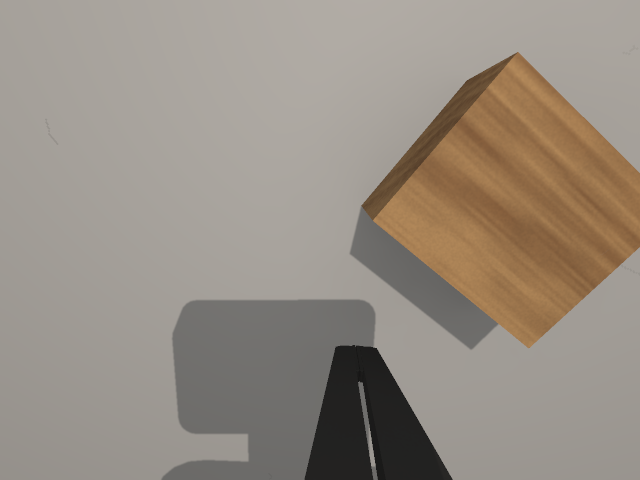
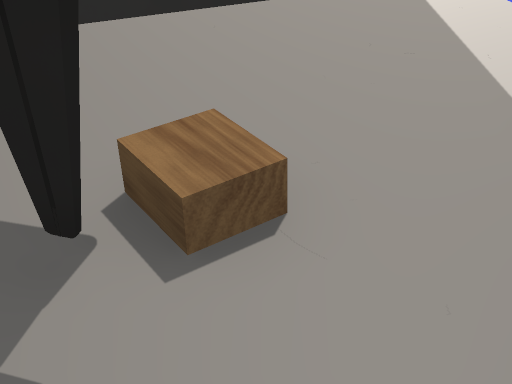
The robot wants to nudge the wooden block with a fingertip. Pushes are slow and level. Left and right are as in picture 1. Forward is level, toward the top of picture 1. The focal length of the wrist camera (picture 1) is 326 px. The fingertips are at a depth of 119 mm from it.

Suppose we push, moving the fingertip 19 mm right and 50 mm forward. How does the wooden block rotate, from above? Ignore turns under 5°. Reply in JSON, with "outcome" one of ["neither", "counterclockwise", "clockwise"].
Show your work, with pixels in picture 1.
The push goes from [355, 350] to [417, 215].
In picture 1, it goes mostly up.
The center of mass is at [496, 208]. Projected to the push's height, it's at [490, 206].
The push's line passes left of the center of mass.
Pushing up, left of the center of mass, turns it clockwise.
Answer: {"outcome": "clockwise"}

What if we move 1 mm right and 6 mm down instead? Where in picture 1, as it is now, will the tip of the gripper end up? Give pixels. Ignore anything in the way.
[357, 340]
